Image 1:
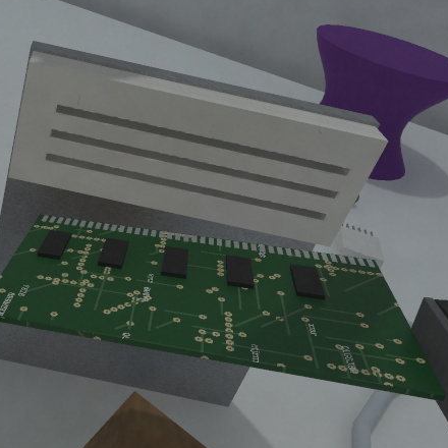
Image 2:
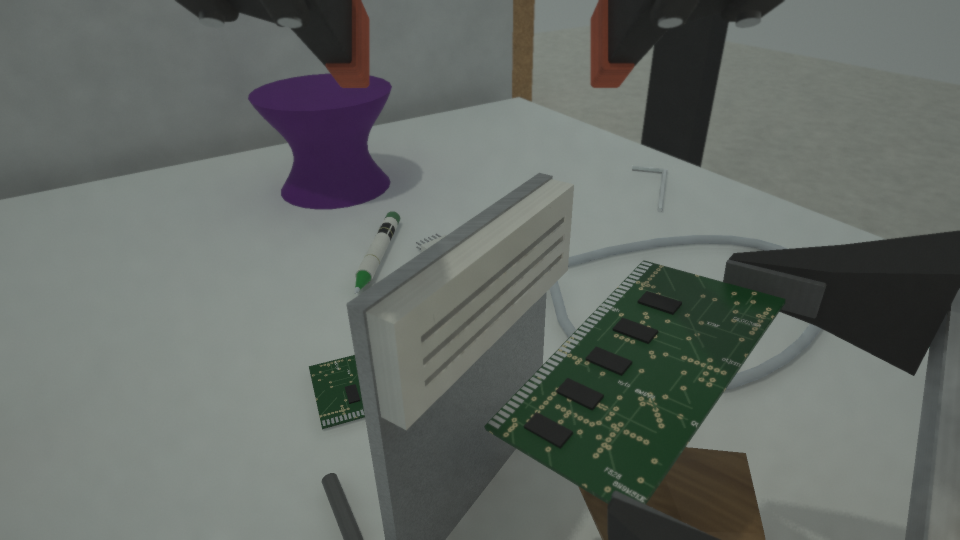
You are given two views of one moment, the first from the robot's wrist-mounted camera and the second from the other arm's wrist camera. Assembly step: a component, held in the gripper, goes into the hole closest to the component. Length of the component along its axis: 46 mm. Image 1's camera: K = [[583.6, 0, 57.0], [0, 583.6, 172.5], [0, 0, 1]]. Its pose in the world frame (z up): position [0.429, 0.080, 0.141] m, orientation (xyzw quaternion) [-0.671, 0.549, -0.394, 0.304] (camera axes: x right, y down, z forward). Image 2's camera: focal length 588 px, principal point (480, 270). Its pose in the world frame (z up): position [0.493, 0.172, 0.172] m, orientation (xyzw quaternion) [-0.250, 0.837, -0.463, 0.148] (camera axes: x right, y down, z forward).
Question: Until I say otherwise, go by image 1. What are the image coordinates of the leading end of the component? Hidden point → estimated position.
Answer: (197, 238)
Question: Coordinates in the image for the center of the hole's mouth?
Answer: (186, 187)
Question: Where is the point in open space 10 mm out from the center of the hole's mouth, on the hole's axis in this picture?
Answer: (190, 206)
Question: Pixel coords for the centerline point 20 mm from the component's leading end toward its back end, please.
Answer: (195, 279)
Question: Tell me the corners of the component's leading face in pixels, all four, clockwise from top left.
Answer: (46, 214), (366, 258), (364, 264), (46, 220)
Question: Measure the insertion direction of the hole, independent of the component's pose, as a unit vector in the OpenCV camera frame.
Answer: [0.09, -0.50, 0.86]
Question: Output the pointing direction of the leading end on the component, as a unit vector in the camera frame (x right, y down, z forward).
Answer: [0.24, -0.35, 0.91]
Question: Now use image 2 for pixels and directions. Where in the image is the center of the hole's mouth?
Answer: (504, 310)
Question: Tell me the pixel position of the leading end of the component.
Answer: (572, 335)
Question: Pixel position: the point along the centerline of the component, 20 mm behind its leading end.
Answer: (630, 358)
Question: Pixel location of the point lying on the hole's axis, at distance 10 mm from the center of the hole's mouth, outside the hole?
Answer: (531, 320)
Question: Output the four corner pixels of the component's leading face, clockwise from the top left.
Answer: (640, 263), (640, 266), (489, 424), (488, 421)
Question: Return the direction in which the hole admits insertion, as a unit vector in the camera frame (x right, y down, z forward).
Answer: [-0.83, -0.28, 0.48]
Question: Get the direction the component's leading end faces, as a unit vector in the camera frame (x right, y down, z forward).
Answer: [-0.71, -0.25, 0.66]
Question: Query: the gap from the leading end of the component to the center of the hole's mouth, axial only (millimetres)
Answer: 24
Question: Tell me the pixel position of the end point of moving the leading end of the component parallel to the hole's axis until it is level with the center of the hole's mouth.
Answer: (504, 310)
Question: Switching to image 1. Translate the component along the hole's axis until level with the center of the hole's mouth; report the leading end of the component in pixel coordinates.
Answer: (186, 187)
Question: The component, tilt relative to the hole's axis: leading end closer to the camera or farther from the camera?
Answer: farther
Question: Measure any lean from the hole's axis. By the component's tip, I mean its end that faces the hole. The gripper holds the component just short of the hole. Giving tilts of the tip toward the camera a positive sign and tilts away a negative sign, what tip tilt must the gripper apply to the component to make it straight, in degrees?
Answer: +11°
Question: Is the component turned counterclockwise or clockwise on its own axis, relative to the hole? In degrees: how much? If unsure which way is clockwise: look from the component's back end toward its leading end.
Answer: 11° counterclockwise
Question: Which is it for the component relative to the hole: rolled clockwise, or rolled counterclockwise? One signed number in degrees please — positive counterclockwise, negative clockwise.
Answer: 11
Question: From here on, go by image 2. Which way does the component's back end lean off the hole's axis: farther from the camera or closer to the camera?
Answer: closer
